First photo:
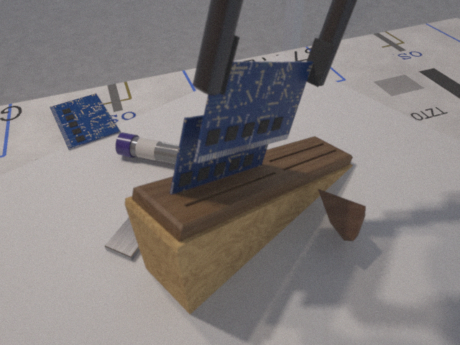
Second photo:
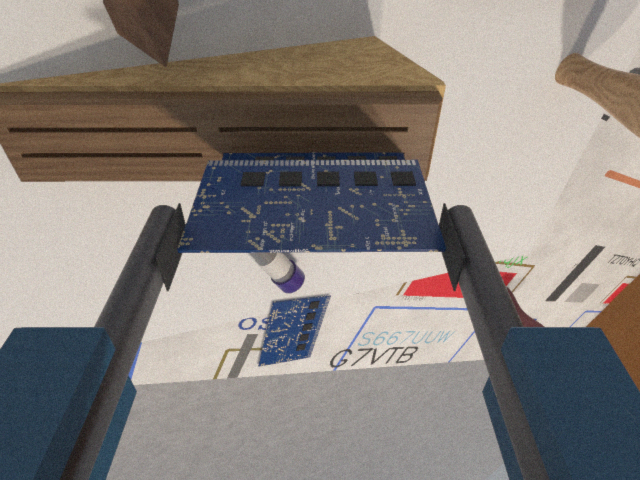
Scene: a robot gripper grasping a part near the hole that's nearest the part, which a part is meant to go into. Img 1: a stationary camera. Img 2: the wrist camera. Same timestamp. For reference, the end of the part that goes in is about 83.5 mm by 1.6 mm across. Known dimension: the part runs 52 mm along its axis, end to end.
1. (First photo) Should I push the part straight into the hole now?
Yes. It's lined up and straight, so guide it straight in.
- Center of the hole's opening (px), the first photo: (236, 186)
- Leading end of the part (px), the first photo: (246, 149)
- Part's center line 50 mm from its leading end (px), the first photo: (270, 65)
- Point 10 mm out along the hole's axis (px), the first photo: (240, 173)
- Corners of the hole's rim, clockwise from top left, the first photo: (186, 203), (272, 172), (275, 173), (188, 206)
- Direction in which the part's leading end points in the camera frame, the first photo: [-0.23, 0.85, 0.47]
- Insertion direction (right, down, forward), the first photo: [-0.23, 0.85, 0.47]
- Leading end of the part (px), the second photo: (313, 161)
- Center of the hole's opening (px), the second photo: (313, 129)
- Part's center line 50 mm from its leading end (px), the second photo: (311, 246)
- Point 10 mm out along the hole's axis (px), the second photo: (313, 140)
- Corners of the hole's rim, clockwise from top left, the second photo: (221, 127), (404, 127), (404, 131), (222, 132)
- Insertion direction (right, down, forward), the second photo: [0.00, -0.66, 0.75]
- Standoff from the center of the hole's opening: 2.66 cm
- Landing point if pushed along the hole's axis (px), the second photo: (313, 129)
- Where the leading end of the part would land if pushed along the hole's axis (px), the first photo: (235, 187)
